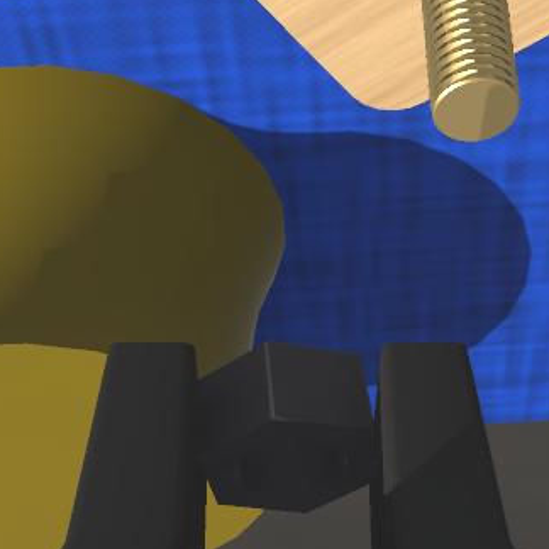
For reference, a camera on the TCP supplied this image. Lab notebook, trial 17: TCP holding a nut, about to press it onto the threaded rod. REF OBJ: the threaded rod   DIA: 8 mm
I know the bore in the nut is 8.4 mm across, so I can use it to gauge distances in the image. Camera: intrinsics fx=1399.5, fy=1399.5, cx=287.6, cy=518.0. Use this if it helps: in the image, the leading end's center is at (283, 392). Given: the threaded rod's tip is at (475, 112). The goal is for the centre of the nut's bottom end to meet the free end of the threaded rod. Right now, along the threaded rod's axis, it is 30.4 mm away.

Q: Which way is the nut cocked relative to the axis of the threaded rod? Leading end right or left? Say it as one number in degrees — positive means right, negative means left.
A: -4.3

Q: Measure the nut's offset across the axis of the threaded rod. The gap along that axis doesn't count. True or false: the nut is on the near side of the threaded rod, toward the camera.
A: True

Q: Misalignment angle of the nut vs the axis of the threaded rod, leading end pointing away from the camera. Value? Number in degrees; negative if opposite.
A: -0.7

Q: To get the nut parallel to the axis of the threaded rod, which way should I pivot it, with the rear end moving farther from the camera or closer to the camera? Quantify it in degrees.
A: 0.7 degrees closer

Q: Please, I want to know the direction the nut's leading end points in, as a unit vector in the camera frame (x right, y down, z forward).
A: [-0.09, -0.88, 0.47]

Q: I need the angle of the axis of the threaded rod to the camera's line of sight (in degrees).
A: 46.1

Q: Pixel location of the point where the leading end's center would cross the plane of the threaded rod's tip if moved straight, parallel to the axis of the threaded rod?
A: (278, 101)

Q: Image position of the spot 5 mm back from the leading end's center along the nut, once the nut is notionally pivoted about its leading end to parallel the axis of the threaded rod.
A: (284, 447)
